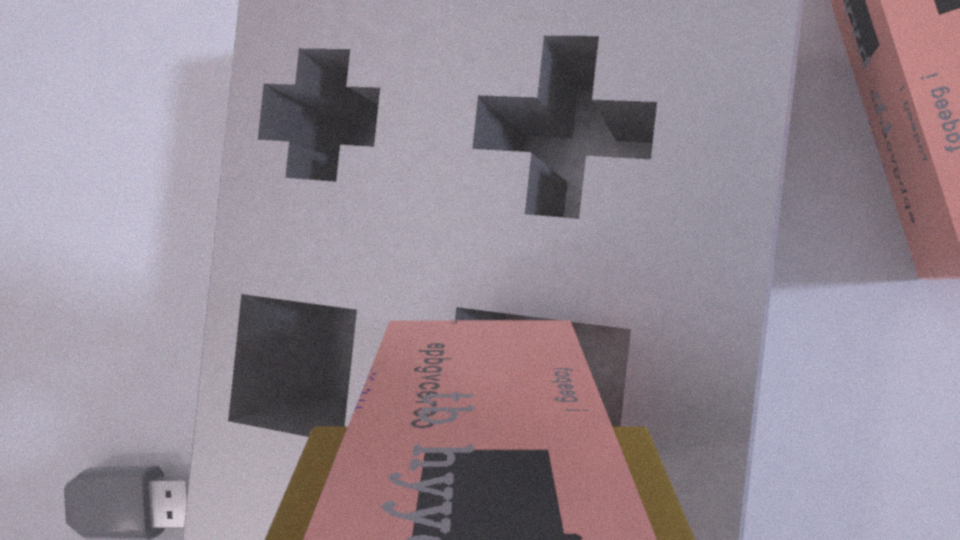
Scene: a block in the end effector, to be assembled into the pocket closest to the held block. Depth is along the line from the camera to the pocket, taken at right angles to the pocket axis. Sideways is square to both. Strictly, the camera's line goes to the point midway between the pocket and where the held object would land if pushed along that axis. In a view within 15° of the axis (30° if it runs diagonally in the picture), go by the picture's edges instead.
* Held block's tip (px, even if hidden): [480, 402]
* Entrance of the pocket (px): [530, 406]
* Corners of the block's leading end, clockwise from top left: [394, 322], [565, 322], [561, 477], [398, 477]
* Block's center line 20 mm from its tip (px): [480, 464]
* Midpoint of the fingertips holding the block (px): [480, 465]
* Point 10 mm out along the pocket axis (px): [517, 416]
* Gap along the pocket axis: 10.6 mm
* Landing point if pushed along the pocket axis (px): [497, 393]
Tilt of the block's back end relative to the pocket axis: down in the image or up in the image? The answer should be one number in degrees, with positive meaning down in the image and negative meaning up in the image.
+22
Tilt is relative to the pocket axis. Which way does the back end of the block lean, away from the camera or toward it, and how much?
Toward the camera, 6 degrees.
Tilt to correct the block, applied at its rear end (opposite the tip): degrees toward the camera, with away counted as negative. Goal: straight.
-6°
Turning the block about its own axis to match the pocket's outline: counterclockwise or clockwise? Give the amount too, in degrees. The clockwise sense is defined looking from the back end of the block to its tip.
4° clockwise
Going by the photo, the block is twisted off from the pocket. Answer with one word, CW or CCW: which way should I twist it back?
CW
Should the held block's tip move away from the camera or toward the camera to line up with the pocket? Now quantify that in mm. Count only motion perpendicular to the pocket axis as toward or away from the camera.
4.0 mm toward
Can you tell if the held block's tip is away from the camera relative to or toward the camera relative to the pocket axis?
Away
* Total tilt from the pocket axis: 22°
